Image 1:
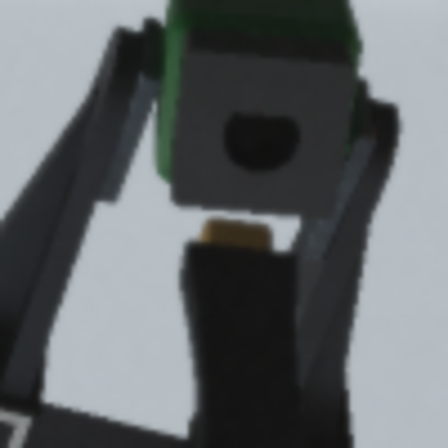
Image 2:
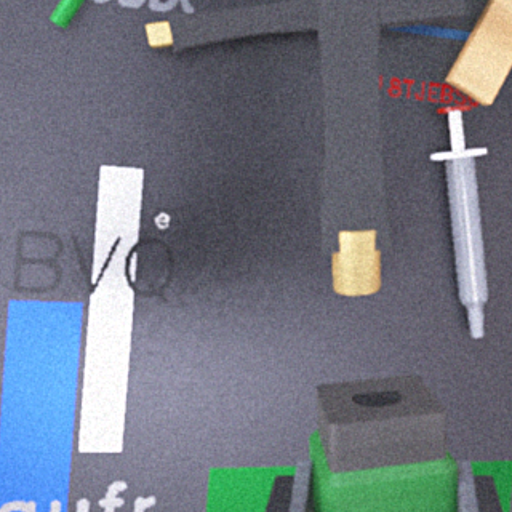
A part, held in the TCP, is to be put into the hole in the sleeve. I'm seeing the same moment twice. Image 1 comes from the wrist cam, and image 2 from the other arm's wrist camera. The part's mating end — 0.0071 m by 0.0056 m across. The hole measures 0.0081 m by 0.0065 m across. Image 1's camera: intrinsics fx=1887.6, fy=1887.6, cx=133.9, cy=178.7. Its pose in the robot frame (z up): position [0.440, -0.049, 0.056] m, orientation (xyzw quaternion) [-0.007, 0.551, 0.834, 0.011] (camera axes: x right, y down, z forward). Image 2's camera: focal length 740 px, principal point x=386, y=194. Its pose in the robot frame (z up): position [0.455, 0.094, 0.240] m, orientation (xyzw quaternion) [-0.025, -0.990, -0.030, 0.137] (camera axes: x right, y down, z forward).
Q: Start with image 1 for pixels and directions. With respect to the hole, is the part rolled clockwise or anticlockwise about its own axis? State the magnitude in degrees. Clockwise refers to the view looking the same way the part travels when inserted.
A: clockwise, 2 degrees
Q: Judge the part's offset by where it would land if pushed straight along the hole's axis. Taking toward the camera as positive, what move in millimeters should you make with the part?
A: 2.3 mm
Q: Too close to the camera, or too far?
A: Too far.
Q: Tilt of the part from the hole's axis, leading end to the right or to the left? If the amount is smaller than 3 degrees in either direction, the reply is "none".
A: none
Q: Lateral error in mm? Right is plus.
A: -3.6 mm
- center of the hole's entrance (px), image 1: x=261, y=137
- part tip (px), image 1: x=236, y=237
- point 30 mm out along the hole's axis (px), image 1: x=278, y=267
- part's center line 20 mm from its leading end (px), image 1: x=243, y=348
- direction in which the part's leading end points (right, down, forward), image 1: [0.01, -0.45, 0.89]
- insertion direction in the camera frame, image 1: [0.01, -0.41, 0.91]
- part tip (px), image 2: x=357, y=289
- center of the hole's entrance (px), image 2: x=377, y=397
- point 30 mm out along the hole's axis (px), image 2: x=370, y=208
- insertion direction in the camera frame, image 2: [0.04, 1.00, 0.09]
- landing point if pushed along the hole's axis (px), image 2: x=361, y=406
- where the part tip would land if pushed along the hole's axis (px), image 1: x=229, y=161
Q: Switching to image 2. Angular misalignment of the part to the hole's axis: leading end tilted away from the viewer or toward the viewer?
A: away
